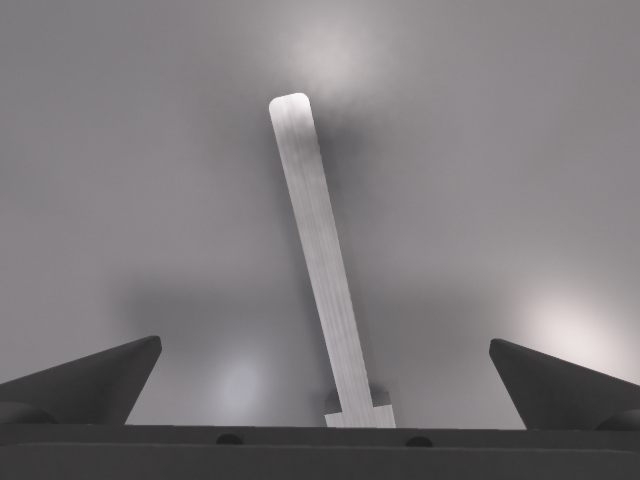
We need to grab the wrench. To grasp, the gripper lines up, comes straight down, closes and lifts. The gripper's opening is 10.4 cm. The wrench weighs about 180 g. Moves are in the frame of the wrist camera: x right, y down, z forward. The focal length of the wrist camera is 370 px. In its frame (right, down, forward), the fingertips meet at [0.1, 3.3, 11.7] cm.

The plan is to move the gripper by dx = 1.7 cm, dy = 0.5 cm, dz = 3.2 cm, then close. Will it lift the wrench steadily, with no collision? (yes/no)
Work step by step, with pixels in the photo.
Open fingertips: [236, 334] and [494, 337]
Their height above the table: 1.4 cm
Way in: clear.
Between the pads: nothing. They close 0.6 cm short of it.
Answer: no

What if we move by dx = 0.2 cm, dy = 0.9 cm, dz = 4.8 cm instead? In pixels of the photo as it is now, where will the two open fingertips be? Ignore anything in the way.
[211, 332] and [444, 334]

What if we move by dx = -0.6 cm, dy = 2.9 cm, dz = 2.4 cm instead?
[173, 400] and [444, 403]

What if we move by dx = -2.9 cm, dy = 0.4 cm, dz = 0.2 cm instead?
[75, 354] and [396, 357]

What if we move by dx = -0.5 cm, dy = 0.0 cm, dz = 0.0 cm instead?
[145, 343] and [474, 346]

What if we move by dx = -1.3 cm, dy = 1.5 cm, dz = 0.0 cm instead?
[119, 391] and [447, 395]

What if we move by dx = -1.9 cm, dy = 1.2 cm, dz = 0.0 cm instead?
[100, 382] and [428, 385]

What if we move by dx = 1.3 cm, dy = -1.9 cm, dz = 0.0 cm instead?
[202, 284] and [531, 287]
